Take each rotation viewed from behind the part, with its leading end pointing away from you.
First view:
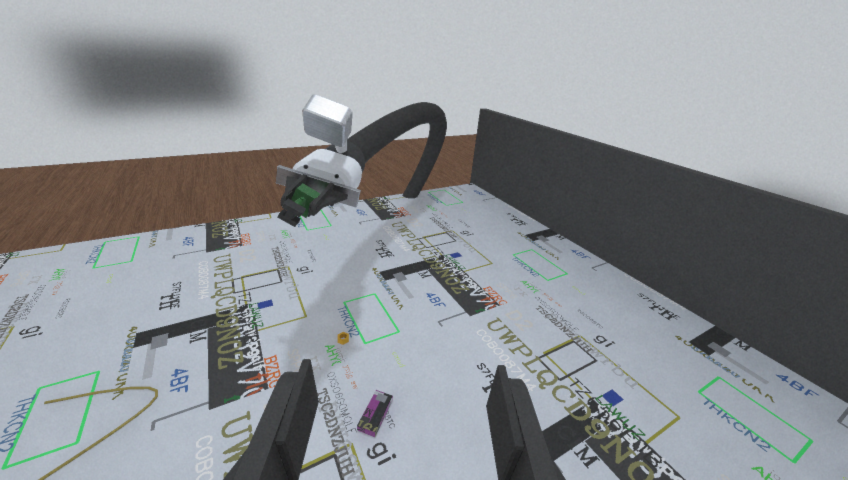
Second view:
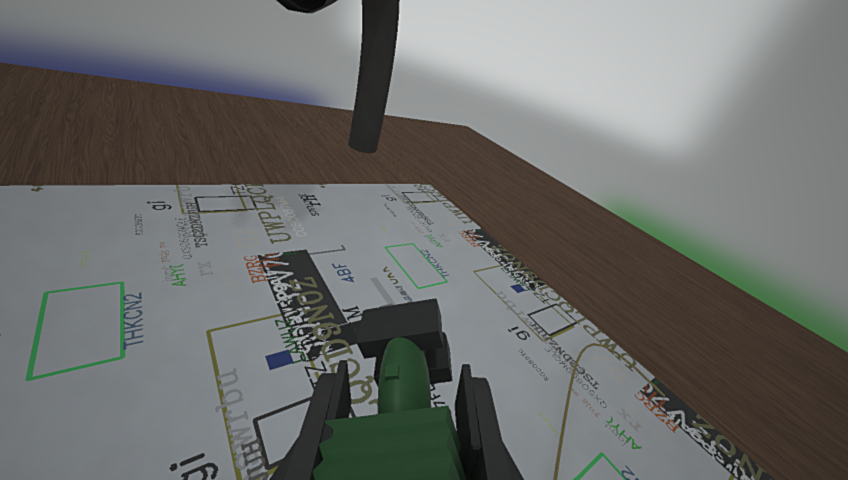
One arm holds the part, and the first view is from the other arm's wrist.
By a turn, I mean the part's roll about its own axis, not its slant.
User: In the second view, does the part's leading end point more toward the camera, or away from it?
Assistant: Away
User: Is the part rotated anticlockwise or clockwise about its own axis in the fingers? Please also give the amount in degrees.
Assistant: Anticlockwise, 15°
